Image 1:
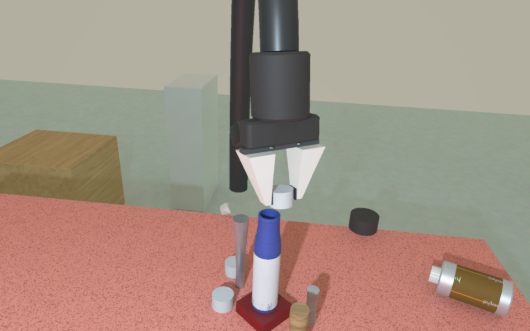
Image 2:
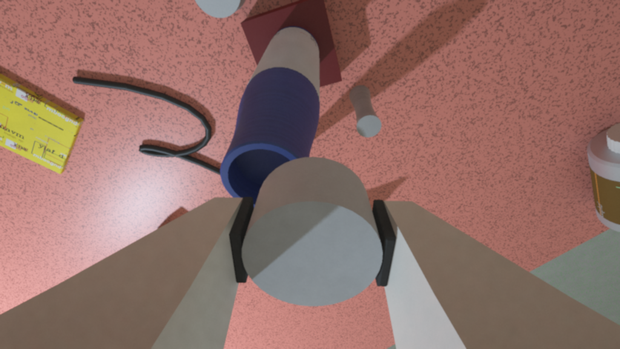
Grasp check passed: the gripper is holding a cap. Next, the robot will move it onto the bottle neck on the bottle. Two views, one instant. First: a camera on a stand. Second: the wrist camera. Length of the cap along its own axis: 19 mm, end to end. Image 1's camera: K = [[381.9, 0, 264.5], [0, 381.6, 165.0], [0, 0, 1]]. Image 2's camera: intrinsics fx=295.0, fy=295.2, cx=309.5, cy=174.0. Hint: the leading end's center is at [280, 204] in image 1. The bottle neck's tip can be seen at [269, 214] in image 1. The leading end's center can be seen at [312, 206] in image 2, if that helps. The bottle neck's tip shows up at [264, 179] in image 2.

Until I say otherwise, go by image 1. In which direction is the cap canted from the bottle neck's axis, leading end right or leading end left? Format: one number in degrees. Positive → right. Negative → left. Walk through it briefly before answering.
Leading end at [280, 204]
10 mm back along its center line: [280, 196]
If it were straight, that would be at [281, 196]
The difference has a component of 0.6 px left
At about 0.87 px/mm, that's 0.6 / 0.87 = 0.7 mm
Its back end leans asin(0.7 / 10) = 4° that way, so its leading end points right
Final answer: 4

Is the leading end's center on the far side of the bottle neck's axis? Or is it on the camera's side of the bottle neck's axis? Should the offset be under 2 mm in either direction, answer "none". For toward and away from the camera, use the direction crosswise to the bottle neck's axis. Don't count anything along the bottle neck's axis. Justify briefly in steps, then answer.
Image 1: leading end at [280, 204], bottle neck at [269, 214]
Image 2: leading end at [312, 206], bottle neck at [264, 179]
Let g be the gap along the axis, d the offset away from image 1's camera, and s the offset to the right in image 1
s ≈ 12.8 mm
In image 1 it looks 12.0 mm out along the axis: 0.85 g + 0.52 d - 0.01 s = 12.0
In image 2 it looks 3.9 mm out along the axis: 0.63 g - 0.75 d + 0.19 s = 3.9
Solving: g = 10.2 mm, d = 6.6 mm
Final answer: Far side

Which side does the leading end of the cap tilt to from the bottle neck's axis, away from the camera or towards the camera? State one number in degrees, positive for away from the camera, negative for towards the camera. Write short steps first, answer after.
If it were straight, the cap would be seen about 60° from end-on
It's seen about 67° from end-on
Its back end leans 67 - 60 = 7° away from the camera, so its leading end points towards the camera
Final answer: -7

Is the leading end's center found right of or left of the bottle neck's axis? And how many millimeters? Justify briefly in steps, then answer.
Leading end at [280, 204], bottle neck at [269, 214]
Gap along the axis ≈ 10.2 mm
Pushed straight on, it lands at [280, 212]
Its miss has a component of 11.0 px right
Scale that way ≈ 0.86 px/mm
Offset = 11.0 / 0.86 = 12.8 mm
Final answer: 12.8 mm right

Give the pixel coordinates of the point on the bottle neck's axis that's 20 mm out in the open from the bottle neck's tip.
[270, 199]

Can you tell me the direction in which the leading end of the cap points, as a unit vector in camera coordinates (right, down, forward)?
[0.02, 0.96, 0.29]

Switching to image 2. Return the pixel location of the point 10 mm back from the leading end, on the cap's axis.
[312, 230]

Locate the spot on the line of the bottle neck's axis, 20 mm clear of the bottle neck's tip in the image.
[251, 231]

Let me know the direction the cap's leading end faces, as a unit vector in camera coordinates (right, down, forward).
[0.02, -0.48, 0.88]

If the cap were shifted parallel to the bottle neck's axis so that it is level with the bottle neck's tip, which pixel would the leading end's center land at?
[313, 182]
